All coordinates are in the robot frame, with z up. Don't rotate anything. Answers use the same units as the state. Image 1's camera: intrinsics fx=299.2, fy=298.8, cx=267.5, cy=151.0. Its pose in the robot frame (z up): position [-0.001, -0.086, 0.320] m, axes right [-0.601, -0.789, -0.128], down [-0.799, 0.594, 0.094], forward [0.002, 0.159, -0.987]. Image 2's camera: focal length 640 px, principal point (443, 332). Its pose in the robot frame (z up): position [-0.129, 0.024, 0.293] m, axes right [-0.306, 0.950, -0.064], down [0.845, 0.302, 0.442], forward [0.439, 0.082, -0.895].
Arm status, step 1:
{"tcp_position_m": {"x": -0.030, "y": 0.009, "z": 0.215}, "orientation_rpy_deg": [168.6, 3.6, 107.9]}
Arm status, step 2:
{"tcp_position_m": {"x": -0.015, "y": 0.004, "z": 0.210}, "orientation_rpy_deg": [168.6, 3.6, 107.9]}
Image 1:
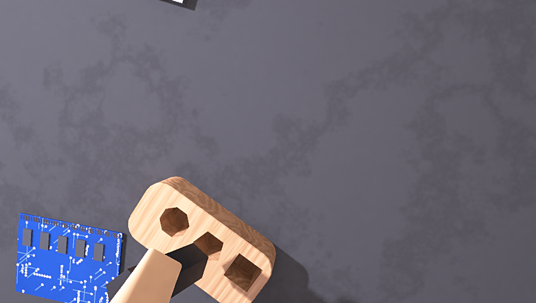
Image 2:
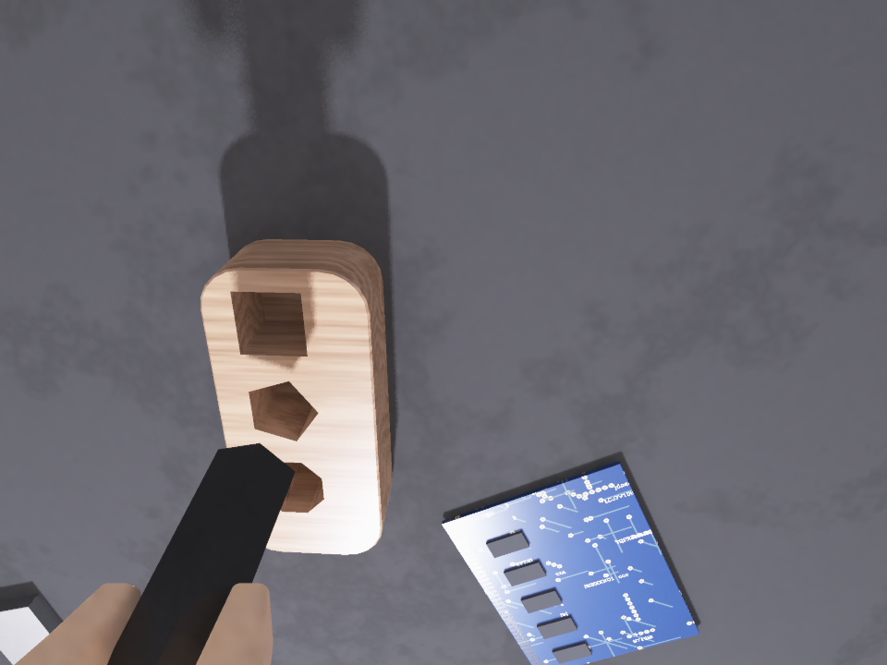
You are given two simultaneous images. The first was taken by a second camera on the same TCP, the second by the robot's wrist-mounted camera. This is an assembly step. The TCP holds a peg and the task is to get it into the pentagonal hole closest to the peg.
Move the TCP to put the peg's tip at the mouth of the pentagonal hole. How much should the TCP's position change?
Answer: {"x": -0.002, "y": 0.000, "z": -0.021}

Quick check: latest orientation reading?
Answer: [168.6, 3.6, 107.9]

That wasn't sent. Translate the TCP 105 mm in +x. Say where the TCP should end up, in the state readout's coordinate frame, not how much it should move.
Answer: {"x": 0.090, "y": 0.004, "z": 0.210}

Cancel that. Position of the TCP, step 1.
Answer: {"x": -0.030, "y": 0.009, "z": 0.215}

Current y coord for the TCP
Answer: 0.004 m
